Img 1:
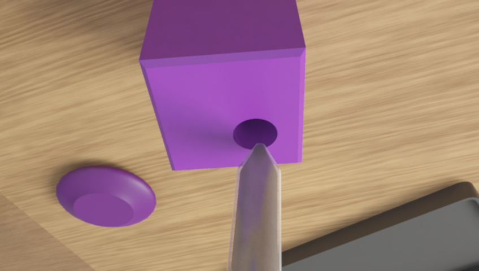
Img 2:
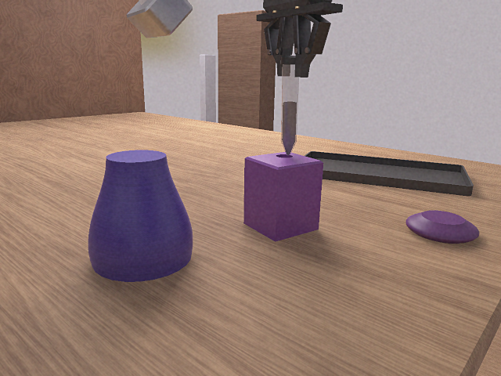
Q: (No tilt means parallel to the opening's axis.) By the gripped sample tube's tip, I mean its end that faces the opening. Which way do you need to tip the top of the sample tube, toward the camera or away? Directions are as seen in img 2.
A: away

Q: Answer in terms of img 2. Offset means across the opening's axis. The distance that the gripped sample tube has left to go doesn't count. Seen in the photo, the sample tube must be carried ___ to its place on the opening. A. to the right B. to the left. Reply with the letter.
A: B

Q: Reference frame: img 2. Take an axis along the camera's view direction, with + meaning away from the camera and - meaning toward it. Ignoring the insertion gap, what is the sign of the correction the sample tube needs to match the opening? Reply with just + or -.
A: -
